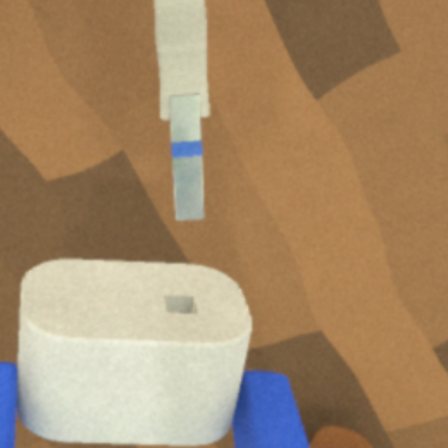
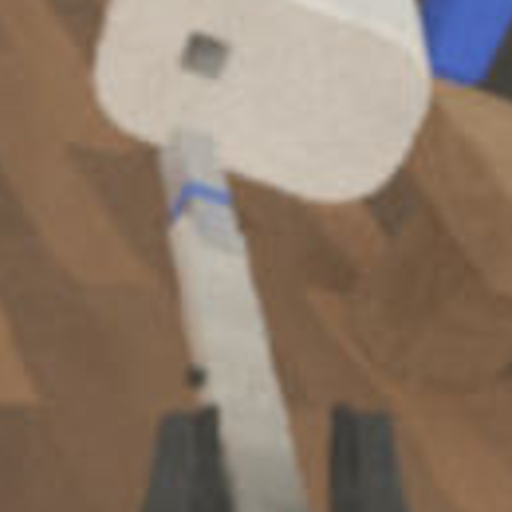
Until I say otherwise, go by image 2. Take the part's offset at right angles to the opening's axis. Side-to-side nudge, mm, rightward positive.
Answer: 1 mm

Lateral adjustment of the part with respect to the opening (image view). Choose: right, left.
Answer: Right

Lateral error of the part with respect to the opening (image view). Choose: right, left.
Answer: Left

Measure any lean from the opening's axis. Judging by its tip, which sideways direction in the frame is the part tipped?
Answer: Left

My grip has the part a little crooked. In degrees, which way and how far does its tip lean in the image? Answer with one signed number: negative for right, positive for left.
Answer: 9°

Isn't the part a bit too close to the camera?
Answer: No

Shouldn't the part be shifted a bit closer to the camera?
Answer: Yes

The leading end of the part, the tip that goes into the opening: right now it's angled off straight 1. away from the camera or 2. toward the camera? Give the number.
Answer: 2

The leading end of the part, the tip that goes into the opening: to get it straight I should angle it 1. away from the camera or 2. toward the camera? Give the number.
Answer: 1

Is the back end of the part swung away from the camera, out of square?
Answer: Yes
